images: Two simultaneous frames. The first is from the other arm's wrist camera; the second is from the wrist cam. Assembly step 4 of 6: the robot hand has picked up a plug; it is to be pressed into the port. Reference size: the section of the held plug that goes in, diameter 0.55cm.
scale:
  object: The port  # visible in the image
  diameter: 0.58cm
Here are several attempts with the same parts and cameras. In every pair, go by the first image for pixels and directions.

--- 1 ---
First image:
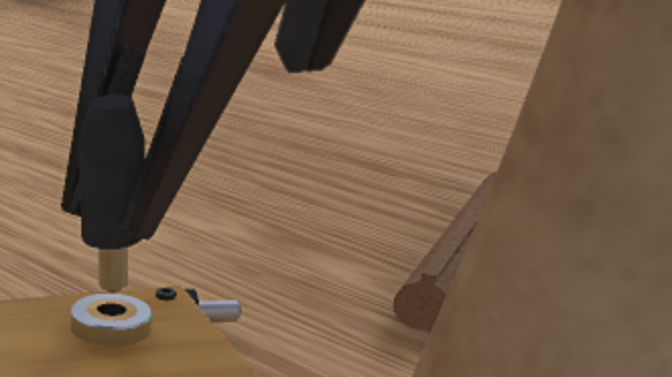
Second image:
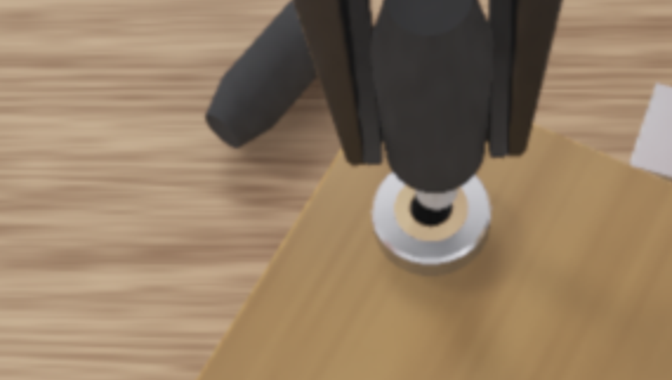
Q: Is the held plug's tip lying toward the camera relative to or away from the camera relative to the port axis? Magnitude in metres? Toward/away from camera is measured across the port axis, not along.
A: toward, 0.0012 m
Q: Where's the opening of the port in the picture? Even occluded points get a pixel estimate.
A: [111, 309]
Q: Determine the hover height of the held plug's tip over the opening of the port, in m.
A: 0.0053 m

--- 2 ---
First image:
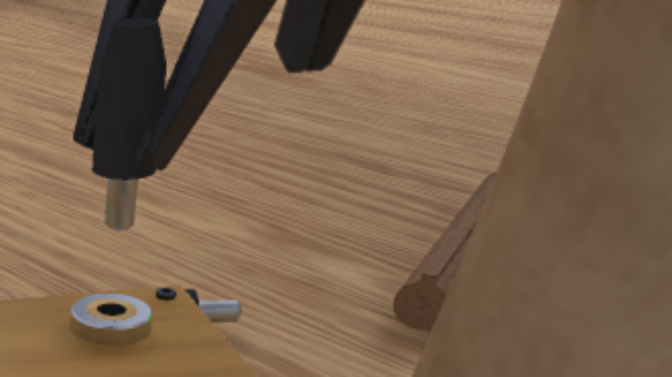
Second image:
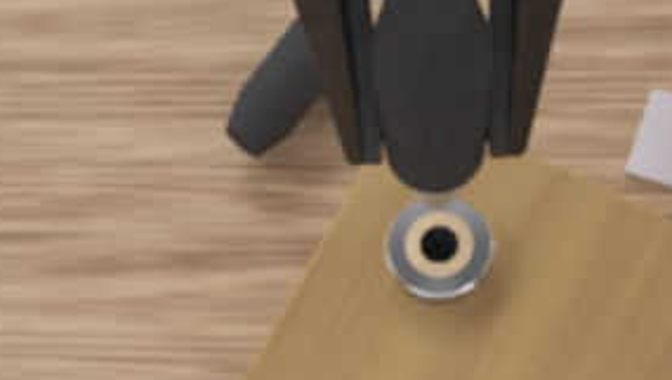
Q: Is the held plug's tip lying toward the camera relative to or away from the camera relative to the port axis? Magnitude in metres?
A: 0.0000 m
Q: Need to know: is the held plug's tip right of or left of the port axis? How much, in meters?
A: 0.0000 m
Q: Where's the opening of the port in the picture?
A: [111, 309]
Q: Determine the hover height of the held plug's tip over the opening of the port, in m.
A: 0.0171 m
